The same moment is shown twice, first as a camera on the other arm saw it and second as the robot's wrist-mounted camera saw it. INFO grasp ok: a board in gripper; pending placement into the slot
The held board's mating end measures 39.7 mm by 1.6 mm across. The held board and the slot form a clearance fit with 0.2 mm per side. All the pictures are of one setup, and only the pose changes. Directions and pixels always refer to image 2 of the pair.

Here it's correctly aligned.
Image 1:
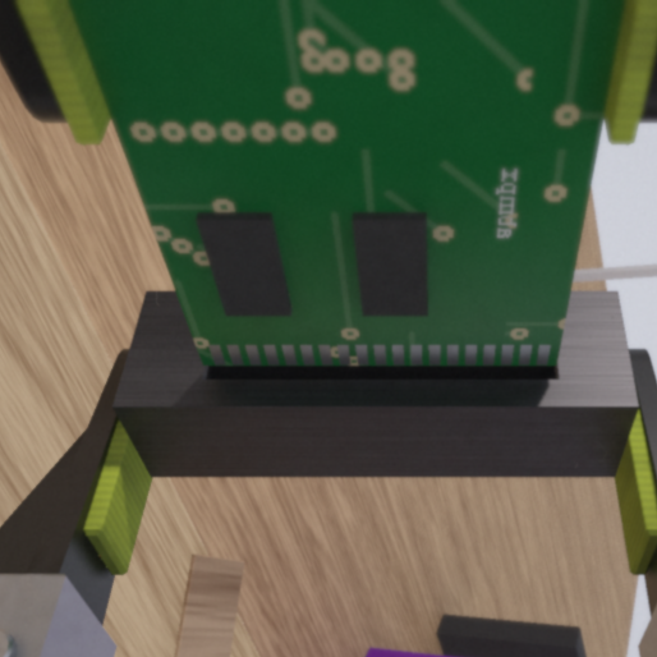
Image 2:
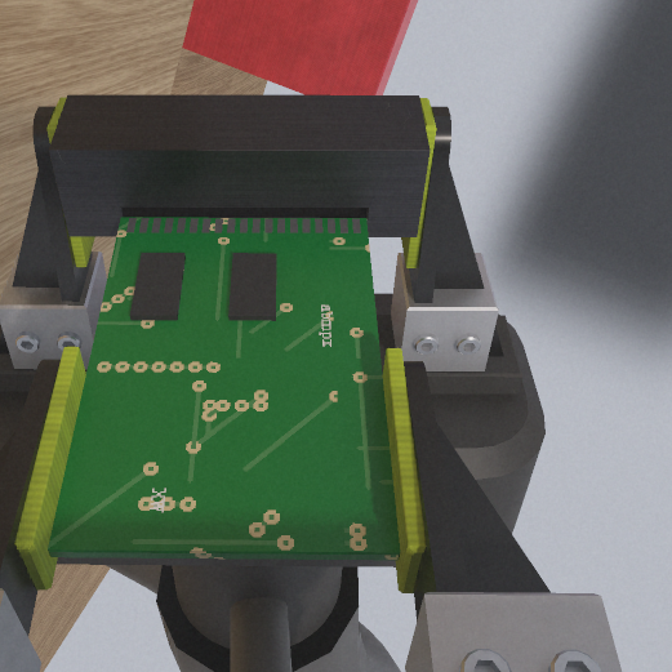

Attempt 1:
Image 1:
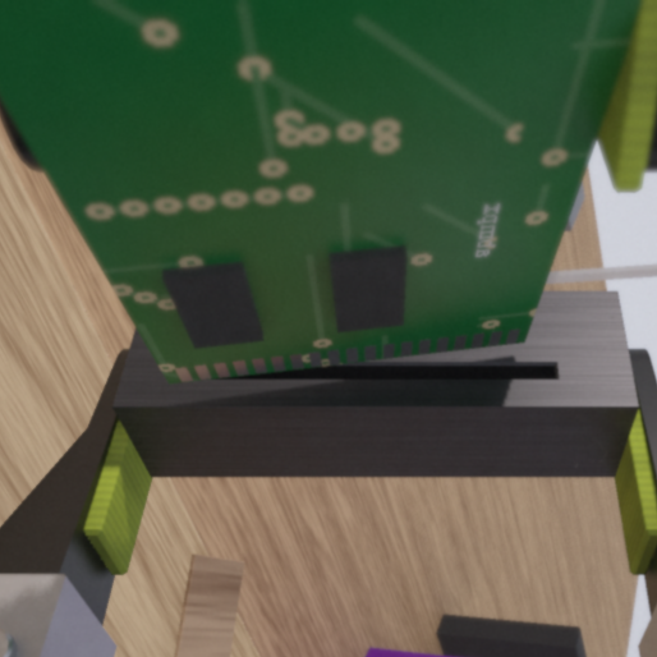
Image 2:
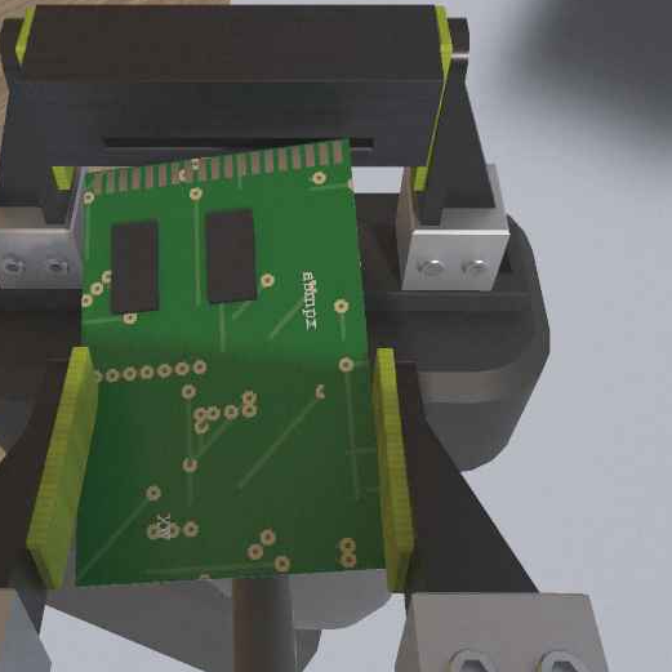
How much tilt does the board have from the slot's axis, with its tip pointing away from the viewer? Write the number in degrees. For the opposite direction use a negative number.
-12.0

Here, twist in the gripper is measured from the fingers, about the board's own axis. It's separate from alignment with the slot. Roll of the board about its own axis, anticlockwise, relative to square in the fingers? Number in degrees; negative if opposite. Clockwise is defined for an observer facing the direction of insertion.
+8.9

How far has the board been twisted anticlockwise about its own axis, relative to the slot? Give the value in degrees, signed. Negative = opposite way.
+9.3

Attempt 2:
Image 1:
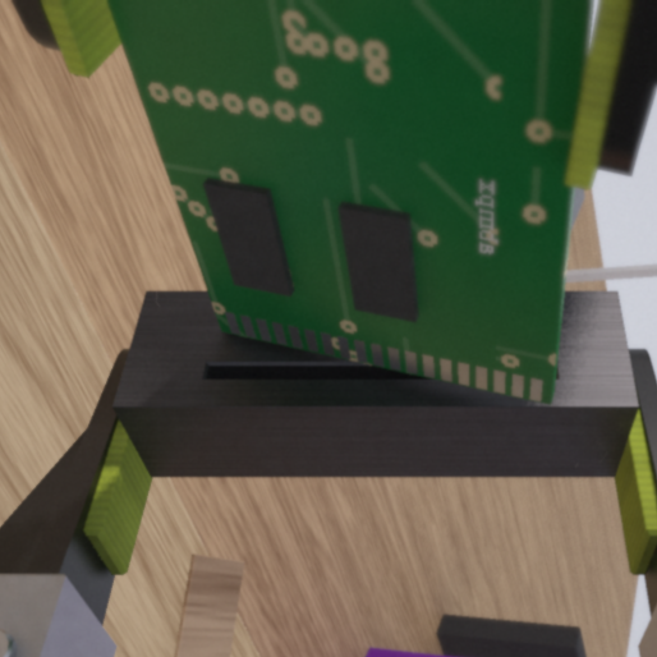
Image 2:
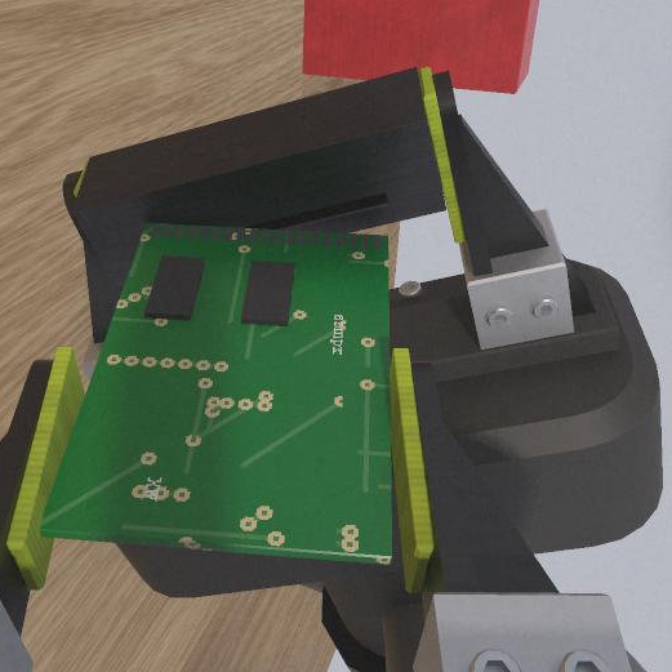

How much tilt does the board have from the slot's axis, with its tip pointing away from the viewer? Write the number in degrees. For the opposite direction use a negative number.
+2.6

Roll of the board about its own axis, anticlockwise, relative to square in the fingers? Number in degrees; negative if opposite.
-0.2

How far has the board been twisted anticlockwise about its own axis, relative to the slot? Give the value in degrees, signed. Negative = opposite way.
-17.8
